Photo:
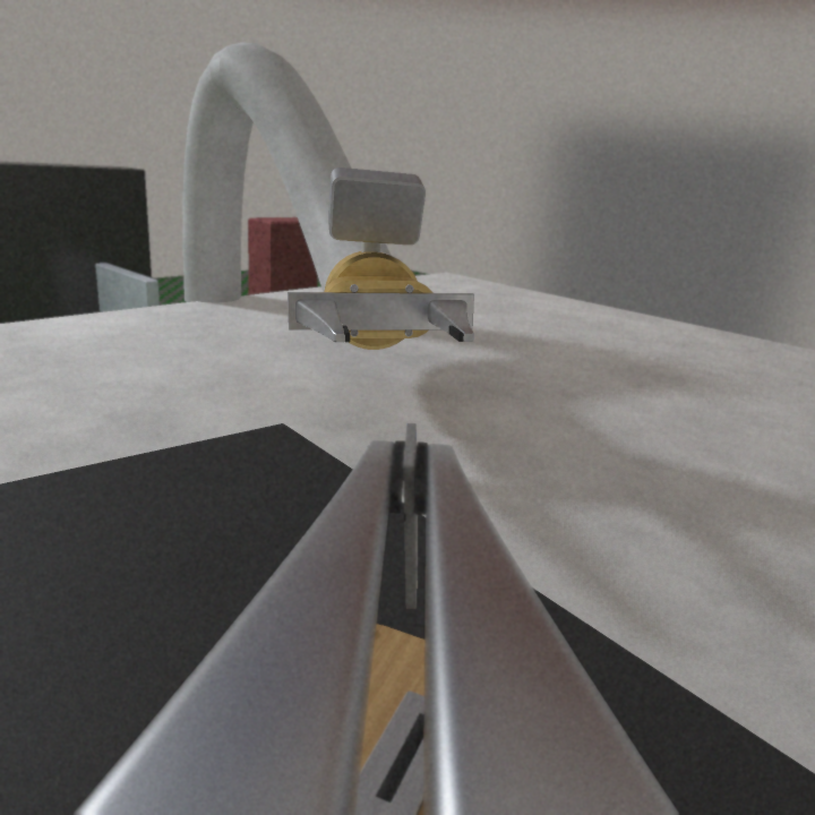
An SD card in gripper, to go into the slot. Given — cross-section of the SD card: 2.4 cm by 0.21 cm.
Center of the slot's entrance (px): [406, 753]
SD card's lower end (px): [412, 576]
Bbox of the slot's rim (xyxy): [375, 712, 434, 802]
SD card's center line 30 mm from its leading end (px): [410, 451]
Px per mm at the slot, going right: 4.3
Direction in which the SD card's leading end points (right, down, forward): [0.02, 0.95, 0.32]
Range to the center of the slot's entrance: 17.3 cm
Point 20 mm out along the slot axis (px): [413, 686]
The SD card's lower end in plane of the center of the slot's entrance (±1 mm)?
No
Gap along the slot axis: 42.1 mm
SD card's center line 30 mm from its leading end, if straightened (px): [423, 454]
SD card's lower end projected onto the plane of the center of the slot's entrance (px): [399, 720]
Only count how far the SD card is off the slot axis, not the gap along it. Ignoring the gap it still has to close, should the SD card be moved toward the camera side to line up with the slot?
Yes
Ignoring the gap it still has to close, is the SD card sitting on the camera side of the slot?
No
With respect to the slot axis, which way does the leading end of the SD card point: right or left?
Right
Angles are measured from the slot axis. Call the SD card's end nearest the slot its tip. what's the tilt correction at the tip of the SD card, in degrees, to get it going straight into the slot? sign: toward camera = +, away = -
-2°
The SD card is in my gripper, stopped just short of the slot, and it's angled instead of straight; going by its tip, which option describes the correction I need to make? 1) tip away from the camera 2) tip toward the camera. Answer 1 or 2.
1
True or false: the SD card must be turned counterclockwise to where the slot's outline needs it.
False
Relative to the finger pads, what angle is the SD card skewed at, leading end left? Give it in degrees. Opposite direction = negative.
-4
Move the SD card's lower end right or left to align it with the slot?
Right
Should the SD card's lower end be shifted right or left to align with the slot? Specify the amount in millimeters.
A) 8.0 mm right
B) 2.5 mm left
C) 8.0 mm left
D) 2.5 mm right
D
